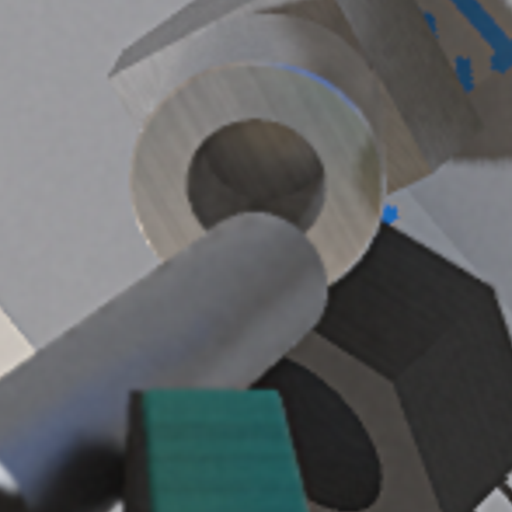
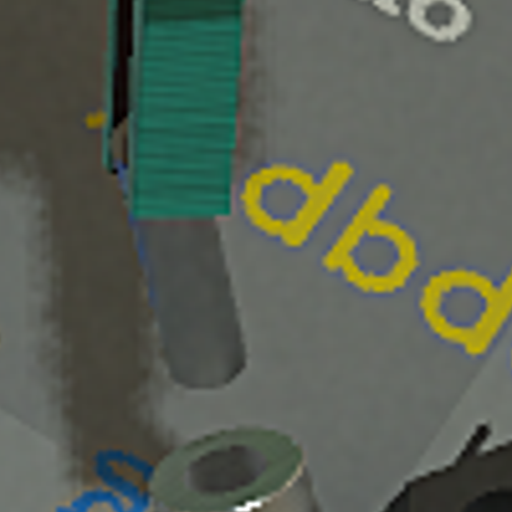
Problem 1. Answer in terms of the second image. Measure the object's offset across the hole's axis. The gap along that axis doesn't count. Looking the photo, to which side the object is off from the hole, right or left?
Right
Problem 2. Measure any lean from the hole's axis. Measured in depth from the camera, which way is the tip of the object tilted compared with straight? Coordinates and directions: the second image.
Away from the camera
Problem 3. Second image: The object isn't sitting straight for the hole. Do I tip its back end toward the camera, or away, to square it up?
Away
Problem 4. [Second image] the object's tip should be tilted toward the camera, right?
yes
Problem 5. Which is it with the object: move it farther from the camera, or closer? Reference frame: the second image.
Move it closer to the camera, 2 mm.
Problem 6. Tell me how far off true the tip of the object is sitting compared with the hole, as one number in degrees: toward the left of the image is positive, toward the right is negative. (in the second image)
2°
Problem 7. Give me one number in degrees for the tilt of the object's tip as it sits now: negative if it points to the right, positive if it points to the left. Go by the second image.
+2°
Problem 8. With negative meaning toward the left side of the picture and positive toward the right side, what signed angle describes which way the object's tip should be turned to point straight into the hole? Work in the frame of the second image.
+2°
